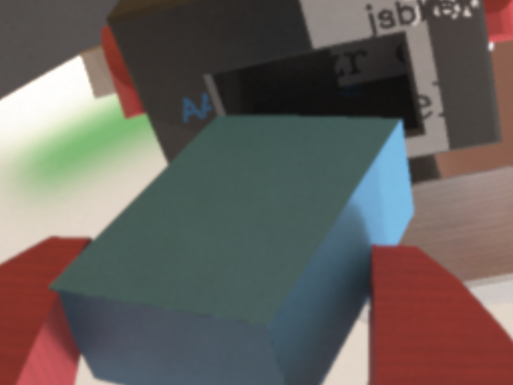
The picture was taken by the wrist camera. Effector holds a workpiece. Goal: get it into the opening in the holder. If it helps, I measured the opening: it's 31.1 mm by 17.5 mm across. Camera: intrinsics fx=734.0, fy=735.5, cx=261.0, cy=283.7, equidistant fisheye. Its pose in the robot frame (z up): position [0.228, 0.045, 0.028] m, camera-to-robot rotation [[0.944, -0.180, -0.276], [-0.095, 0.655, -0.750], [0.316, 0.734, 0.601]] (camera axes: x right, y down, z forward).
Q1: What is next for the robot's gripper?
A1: Swing the workpiece's rear end 21° right, pivoting on its leading end. Turn it 3° counterclockwise, as seen from its rear end. Then guide it straight in.
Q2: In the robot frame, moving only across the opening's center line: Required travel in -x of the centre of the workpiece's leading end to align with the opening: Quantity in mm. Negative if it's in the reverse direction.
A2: 0.0
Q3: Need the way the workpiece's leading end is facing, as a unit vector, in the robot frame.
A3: [0.35, -0.94, 0.07]
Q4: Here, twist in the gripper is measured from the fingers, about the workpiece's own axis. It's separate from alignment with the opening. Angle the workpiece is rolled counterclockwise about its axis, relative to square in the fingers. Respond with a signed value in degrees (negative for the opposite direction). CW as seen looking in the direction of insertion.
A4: +12
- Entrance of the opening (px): (316, 103)
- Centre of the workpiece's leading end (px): (314, 161)
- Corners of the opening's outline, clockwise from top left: (210, 77), (400, 36), (419, 131), (242, 164)
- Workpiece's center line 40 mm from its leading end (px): (169, 353)
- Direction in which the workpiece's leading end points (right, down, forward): [0.44, -0.63, 0.65]
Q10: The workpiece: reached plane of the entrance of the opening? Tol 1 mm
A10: No
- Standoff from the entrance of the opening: 17.3 mm
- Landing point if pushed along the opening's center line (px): (317, 104)
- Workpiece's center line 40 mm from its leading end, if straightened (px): (301, 375)
